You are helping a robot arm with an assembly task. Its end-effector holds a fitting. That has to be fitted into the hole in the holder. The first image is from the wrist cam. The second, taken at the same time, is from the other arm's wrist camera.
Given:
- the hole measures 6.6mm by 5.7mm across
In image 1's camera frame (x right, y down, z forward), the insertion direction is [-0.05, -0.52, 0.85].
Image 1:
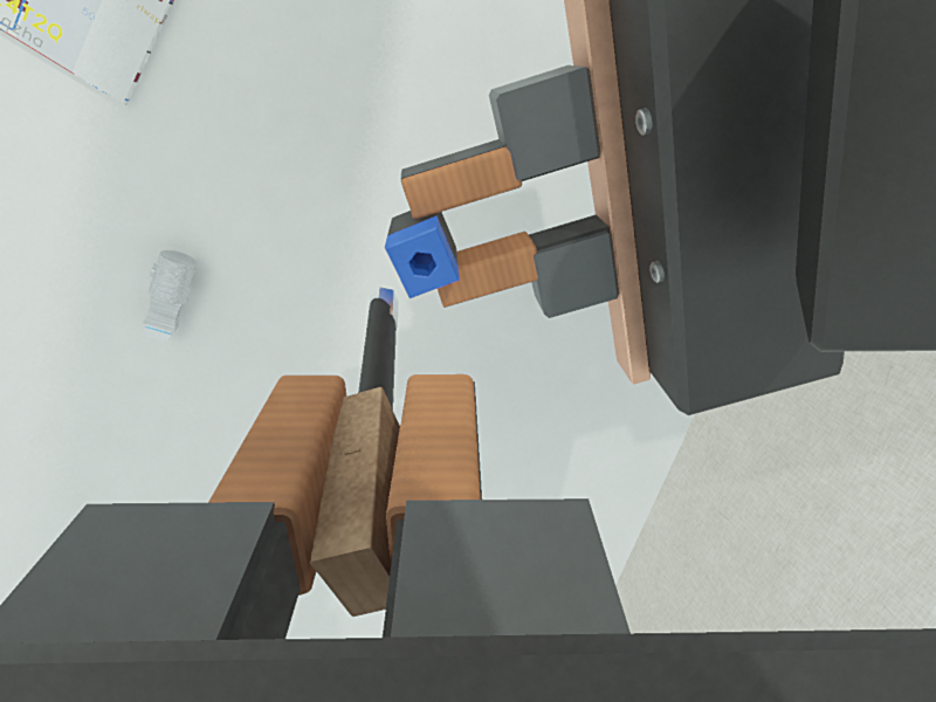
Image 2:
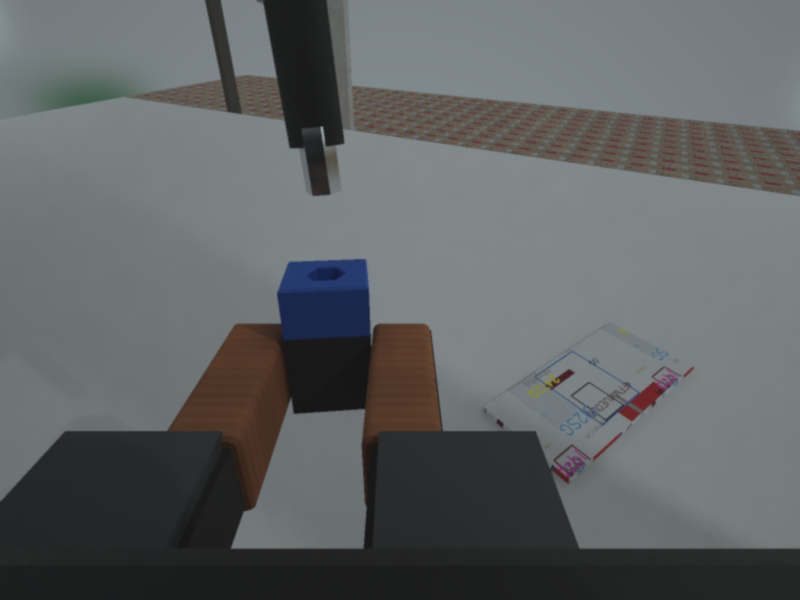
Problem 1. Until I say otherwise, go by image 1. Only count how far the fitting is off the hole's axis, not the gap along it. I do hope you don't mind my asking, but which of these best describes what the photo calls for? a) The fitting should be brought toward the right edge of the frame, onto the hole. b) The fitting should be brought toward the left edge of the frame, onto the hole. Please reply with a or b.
a

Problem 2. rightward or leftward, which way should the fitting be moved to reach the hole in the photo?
rightward

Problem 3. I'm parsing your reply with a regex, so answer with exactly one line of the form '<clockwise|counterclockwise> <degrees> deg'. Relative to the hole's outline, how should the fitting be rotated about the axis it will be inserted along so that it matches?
counterclockwise 6 deg

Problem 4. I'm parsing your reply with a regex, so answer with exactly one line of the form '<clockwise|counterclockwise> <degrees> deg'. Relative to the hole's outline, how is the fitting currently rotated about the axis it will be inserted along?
clockwise 6 deg

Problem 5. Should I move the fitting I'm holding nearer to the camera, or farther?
I should move it nearer.

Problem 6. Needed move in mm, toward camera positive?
4.3 mm

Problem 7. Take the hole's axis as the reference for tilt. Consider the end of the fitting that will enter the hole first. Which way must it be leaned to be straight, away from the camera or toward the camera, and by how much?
Away from the camera, 3°

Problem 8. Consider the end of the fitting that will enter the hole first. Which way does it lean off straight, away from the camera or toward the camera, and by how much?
Toward the camera, 3°
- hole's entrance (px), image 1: x=422, y=264
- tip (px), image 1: x=384, y=298
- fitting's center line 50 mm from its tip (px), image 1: x=369, y=475
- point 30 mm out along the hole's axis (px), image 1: x=418, y=326
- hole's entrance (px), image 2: x=325, y=273
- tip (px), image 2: x=324, y=192
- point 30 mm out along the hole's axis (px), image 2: x=308, y=70
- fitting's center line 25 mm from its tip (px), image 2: x=298, y=22
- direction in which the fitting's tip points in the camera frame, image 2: [0.08, 0.89, 0.45]
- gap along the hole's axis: 11.6 mm
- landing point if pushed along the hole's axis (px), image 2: x=329, y=255
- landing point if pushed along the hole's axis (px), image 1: x=388, y=277
